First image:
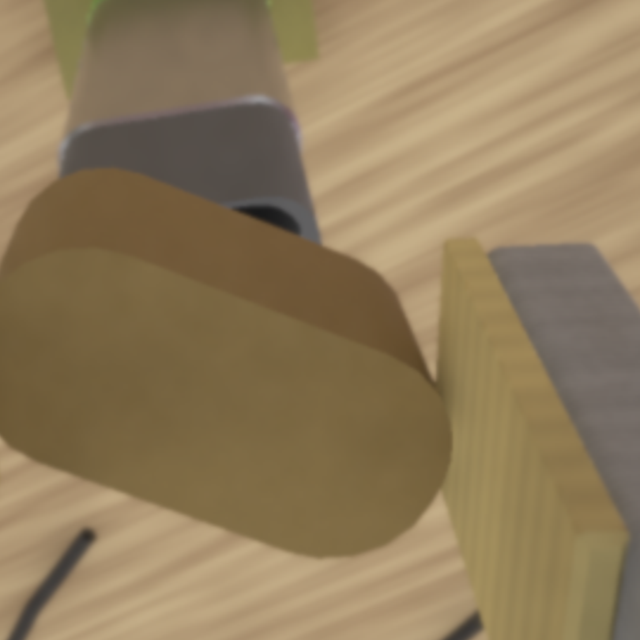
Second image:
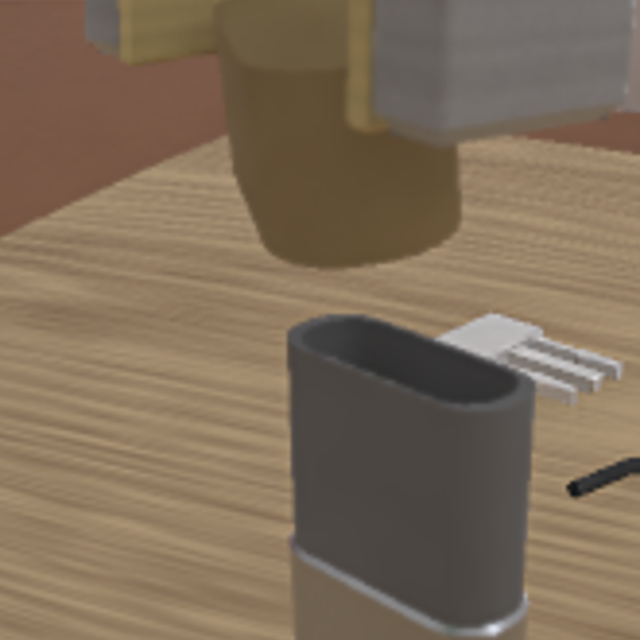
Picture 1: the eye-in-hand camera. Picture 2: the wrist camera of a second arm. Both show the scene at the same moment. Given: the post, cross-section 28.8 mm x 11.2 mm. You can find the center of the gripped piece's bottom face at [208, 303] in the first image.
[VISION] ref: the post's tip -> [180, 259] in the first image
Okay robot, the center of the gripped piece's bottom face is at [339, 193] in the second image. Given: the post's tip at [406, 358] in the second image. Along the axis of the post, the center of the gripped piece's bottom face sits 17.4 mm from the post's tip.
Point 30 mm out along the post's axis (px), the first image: [181, 466]
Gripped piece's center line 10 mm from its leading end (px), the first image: [210, 362]
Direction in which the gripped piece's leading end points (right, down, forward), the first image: [0.00, -0.28, 0.96]
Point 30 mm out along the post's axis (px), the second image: [414, 55]
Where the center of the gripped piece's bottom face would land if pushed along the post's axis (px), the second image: [340, 365]
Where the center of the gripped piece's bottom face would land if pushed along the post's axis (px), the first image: [203, 204]

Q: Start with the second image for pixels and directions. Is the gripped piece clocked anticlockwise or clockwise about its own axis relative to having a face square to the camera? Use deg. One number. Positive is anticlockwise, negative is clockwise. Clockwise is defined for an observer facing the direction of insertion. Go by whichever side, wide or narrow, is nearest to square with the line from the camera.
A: 10

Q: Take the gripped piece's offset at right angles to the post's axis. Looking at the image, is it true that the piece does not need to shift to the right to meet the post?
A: No

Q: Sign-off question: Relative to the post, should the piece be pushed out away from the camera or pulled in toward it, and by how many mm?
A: Out away from the camera, 2 mm

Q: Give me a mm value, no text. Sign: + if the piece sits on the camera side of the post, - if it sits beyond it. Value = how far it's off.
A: 2

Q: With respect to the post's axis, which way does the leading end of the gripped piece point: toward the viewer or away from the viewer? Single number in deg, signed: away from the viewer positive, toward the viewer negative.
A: 5

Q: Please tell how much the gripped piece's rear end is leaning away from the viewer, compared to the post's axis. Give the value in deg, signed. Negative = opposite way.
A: -5

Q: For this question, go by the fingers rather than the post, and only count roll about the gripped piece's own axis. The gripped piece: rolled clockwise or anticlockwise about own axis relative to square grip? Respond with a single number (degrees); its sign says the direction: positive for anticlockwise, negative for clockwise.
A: -25

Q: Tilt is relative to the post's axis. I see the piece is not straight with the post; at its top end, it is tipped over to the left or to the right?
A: It is tipped to the left.

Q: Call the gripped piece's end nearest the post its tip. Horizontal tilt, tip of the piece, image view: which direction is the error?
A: Right

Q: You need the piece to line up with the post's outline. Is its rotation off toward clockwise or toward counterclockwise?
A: It's off toward clockwise.

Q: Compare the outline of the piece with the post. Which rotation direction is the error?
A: Clockwise

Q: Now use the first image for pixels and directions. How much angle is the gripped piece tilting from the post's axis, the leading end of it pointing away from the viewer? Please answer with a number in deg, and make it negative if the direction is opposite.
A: 8

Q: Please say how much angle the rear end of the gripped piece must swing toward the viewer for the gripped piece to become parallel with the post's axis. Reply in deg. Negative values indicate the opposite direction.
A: -8
